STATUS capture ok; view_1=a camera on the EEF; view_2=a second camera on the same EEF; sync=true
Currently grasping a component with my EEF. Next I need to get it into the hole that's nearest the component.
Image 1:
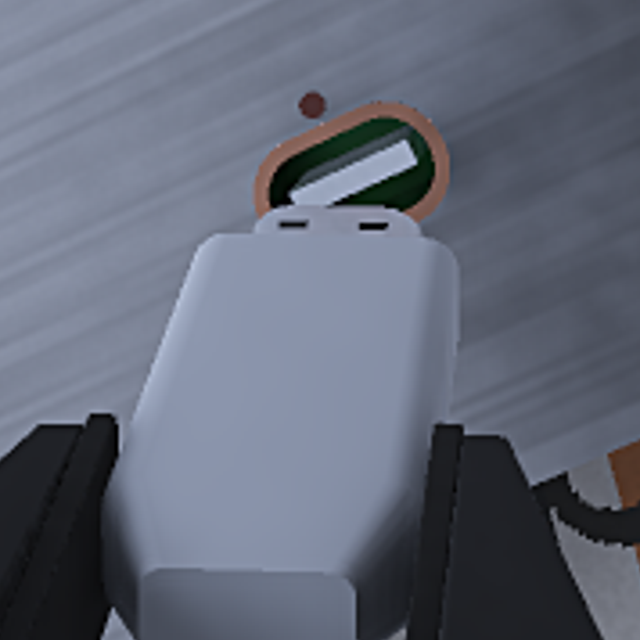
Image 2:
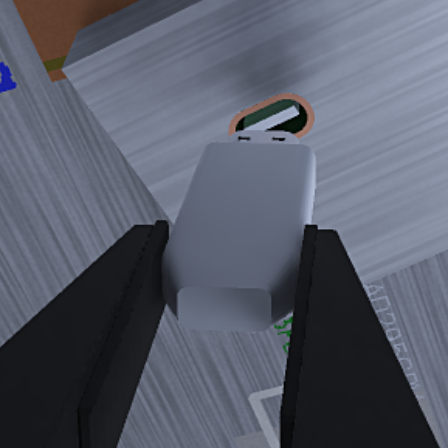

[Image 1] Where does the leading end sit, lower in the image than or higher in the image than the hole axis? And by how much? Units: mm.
2 mm lower

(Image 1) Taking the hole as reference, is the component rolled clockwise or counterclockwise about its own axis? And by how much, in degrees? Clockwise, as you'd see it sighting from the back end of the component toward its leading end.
27.4 degrees clockwise

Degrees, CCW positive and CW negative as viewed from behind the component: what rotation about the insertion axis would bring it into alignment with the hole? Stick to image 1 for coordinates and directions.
27.4°

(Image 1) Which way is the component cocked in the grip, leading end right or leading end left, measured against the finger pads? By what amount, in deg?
0.0 degrees

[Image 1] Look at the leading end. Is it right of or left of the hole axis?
right

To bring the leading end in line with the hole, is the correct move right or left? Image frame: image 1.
left

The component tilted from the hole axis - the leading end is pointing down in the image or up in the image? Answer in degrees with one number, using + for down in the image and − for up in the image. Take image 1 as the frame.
-8.8

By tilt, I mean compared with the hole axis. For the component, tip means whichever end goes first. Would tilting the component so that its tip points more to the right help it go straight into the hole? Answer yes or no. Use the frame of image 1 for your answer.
yes
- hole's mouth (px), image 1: [351, 181]
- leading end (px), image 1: [338, 248]
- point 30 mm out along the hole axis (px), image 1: [260, 316]
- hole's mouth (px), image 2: [271, 124]
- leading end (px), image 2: [263, 148]
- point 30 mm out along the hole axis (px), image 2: [267, 240]
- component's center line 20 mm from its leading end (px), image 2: [248, 211]
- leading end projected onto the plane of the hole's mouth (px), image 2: [265, 115]
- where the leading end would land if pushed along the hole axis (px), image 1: [364, 207]

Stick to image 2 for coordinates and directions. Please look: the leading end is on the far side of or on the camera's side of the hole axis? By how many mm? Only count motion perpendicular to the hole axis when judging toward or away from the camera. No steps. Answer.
2 mm to the camera's side

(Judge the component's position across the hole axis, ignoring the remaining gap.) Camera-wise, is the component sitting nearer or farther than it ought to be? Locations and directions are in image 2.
nearer

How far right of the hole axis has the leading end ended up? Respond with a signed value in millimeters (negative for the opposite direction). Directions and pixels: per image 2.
-1
